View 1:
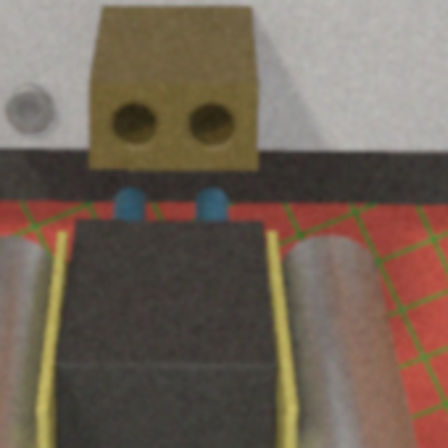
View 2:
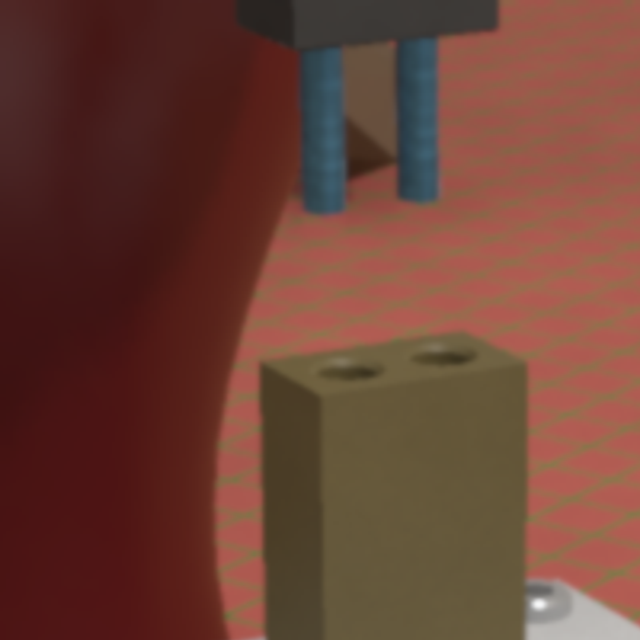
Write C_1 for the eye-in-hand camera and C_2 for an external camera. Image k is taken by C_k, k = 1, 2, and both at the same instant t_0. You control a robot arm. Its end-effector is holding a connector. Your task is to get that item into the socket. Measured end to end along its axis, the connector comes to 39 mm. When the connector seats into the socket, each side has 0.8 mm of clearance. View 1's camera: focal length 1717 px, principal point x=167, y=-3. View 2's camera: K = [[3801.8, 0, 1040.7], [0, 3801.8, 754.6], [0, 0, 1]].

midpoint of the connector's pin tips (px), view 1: x=171, y=202
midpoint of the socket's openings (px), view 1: x=173, y=126
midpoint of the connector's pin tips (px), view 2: x=371, y=203
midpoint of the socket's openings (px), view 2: x=394, y=361
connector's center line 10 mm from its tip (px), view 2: x=369, y=72
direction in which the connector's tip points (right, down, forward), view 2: [-0.05, 0.92, 0.39]
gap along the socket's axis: 11.5 mm
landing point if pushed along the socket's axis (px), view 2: x=372, y=349
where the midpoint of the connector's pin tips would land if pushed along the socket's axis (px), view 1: x=172, y=157
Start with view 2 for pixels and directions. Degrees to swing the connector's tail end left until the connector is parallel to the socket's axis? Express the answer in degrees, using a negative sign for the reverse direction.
-0.3
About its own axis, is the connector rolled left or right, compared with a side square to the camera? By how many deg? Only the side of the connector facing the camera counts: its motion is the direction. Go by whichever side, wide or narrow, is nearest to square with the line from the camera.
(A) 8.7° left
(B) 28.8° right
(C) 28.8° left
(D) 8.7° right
B
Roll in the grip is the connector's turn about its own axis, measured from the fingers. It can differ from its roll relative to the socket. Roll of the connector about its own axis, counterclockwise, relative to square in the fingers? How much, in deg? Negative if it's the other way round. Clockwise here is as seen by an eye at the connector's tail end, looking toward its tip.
0.0
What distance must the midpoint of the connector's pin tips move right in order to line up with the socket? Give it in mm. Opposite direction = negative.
1.6
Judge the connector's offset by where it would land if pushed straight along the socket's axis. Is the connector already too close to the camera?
No
